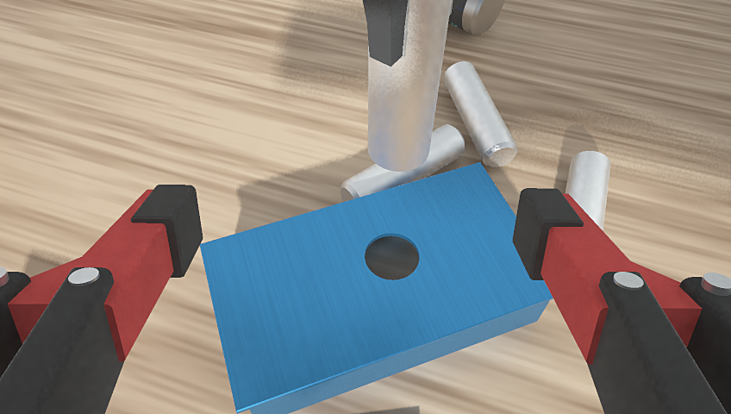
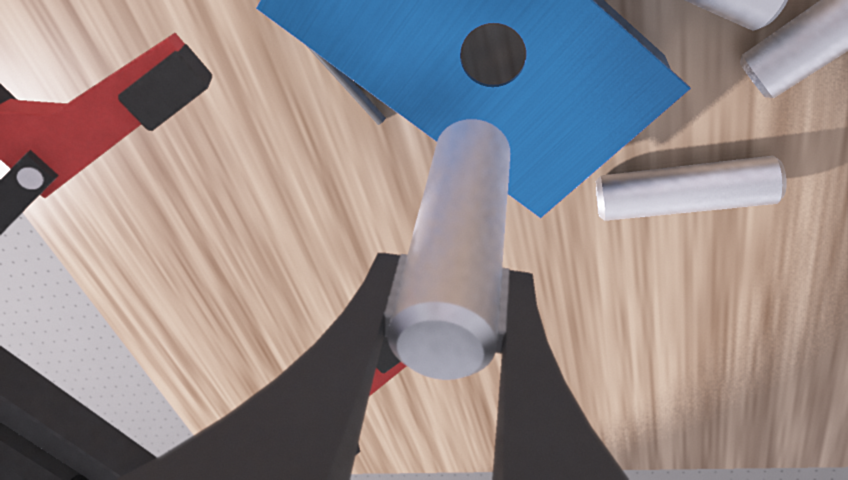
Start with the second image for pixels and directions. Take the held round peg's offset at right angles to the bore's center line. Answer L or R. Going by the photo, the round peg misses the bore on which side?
L
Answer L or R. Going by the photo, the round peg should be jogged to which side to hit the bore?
R
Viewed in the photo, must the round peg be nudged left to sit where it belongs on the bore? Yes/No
No
